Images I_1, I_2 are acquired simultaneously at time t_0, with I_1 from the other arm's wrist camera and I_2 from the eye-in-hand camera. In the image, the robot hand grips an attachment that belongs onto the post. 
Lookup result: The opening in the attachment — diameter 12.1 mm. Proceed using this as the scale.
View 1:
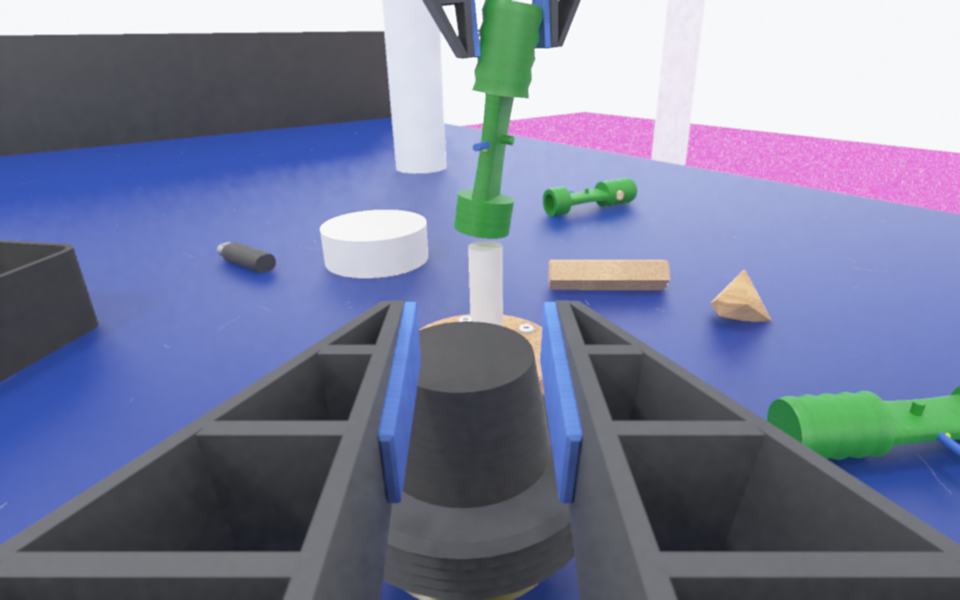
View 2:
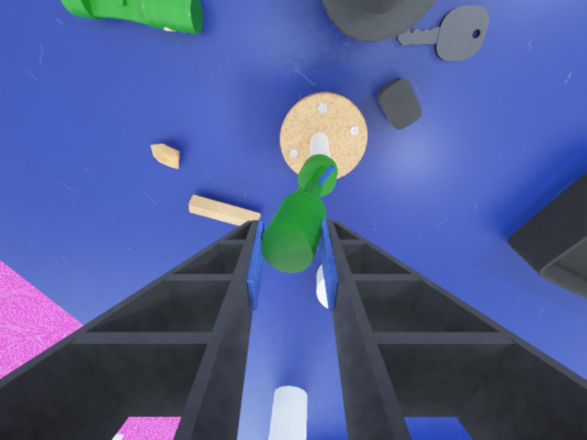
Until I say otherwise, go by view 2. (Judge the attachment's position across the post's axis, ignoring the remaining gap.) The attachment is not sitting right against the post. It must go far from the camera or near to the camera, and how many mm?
Near to the camera, by 4 mm.
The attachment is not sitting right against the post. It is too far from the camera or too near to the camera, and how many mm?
Too far from the camera, by 4 mm.
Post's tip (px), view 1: (485, 246)
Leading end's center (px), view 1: (481, 230)
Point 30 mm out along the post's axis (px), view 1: (483, 153)
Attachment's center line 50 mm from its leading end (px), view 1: (503, 70)
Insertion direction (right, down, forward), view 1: [0.02, 0.91, 0.41]
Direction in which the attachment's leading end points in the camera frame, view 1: [-0.13, 0.92, 0.38]
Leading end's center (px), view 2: (320, 171)
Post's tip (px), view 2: (319, 160)
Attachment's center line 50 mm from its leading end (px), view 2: (299, 221)
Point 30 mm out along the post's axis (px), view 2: (320, 184)
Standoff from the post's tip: 4 mm
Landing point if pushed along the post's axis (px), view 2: (319, 168)
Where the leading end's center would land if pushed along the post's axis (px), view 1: (481, 242)
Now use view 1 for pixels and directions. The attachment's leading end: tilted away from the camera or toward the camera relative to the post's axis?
Toward
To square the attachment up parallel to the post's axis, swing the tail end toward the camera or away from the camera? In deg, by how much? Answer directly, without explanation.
Toward, 2°
